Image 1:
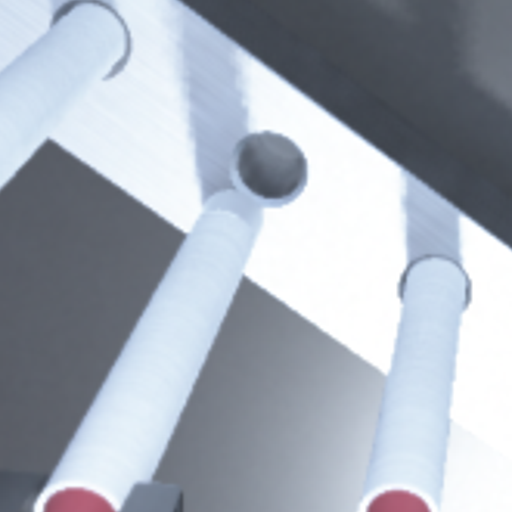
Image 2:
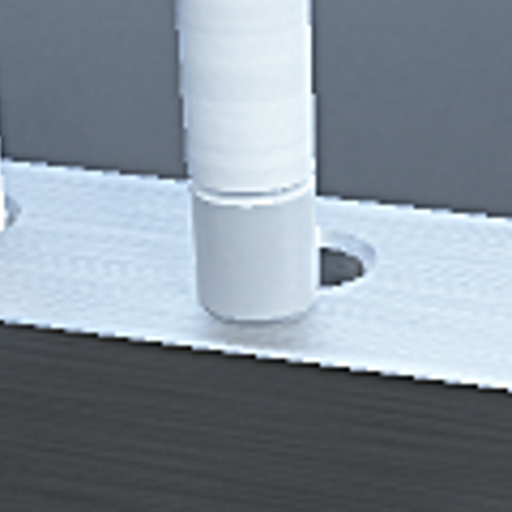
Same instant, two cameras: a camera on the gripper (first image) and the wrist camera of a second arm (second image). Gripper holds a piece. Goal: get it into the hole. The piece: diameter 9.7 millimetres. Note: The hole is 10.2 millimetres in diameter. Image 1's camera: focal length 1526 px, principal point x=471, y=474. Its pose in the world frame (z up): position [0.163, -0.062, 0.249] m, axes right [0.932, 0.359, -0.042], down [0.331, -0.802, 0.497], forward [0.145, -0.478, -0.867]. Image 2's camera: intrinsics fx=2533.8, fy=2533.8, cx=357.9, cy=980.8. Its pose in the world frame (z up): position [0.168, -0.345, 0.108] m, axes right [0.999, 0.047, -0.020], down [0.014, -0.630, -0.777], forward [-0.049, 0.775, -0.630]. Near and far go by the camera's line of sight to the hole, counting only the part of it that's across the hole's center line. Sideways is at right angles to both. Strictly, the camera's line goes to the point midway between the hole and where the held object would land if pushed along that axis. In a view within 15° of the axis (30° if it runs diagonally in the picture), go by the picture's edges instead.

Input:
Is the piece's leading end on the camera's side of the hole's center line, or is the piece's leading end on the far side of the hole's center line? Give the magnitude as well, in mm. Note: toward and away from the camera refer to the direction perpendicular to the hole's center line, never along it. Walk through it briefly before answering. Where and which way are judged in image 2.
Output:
Image 2: leading end at x=257, y=305, hole at x=301, y=258
Image 1: leading end at x=233, y=217, hole at x=269, y=170
Let g be the gap along the axis, d the offset away from image 2's camera, and s the offset to the right in image 2
s ≈ -3.7 mm
In image 2 it looks -3.4 mm out along the axis: 0.92 g + 0.39 d = -3.4
In image 1 it looks 9.1 mm out along the axis: 0.36 g - 0.91 d - 0.2 s = 9.1
Solving: g = 0.2 mm, d = -9.1 mm
=> camera's side, 9.1 mm
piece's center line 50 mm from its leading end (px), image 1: x=165, y=354
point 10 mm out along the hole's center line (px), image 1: x=258, y=191
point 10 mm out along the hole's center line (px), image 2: x=297, y=138
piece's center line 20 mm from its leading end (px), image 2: x=245, y=50
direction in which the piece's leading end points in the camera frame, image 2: [0.02, 0.78, 0.63]
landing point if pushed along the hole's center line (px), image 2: x=257, y=307
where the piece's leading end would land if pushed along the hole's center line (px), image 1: x=234, y=217
